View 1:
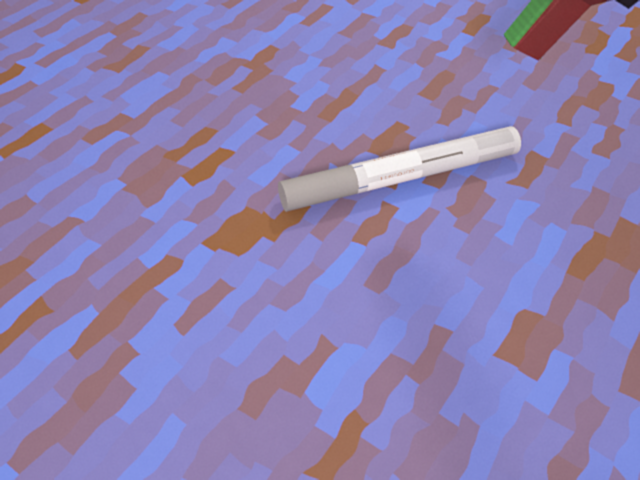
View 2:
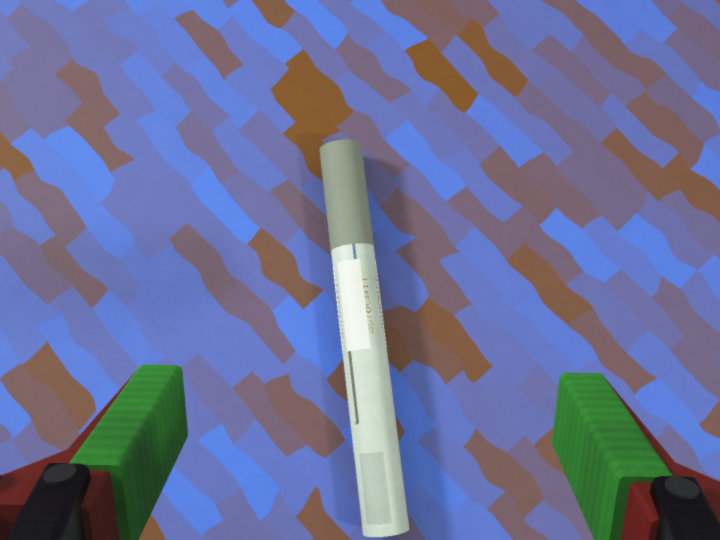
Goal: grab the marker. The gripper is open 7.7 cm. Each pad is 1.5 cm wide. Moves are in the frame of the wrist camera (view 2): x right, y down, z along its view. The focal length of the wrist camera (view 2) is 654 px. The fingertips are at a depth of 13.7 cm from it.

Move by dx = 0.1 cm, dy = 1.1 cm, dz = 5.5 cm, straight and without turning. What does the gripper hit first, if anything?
Nothing

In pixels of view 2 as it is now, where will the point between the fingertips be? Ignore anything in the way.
(369, 403)

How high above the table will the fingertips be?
5.0 cm

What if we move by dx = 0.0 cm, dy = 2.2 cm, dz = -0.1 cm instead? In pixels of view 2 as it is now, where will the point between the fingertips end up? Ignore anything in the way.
(369, 512)

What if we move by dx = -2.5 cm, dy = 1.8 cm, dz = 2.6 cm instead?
(268, 454)

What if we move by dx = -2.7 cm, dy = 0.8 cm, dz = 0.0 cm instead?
(242, 446)

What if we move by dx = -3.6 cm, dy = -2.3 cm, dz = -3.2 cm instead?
(147, 305)

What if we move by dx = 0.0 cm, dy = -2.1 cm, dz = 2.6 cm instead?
(367, 299)

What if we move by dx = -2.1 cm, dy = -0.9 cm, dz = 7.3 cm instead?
(299, 330)

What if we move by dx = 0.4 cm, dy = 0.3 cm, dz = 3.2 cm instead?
(382, 393)

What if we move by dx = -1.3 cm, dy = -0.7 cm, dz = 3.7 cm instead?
(318, 352)
